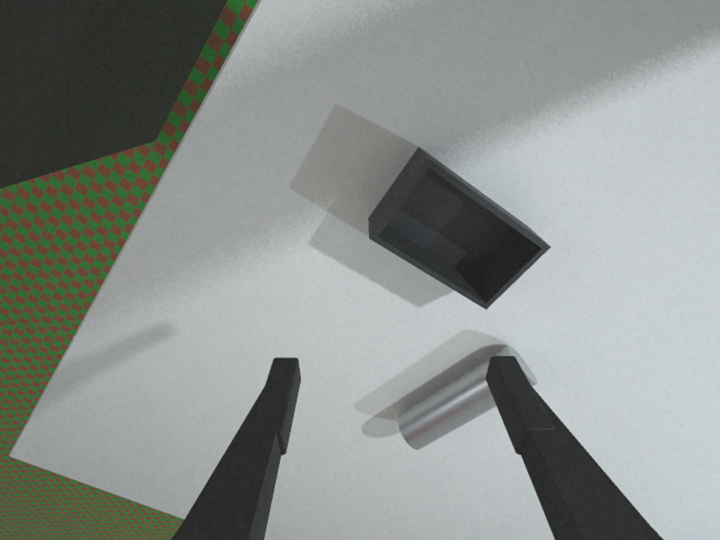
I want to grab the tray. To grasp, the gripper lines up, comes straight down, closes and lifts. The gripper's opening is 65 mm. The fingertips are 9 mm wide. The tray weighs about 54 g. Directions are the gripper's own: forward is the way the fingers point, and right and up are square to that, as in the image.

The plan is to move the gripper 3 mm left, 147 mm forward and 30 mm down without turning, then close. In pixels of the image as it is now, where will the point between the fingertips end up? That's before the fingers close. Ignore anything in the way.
(372, 254)

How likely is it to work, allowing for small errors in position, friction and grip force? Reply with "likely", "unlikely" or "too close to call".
unlikely
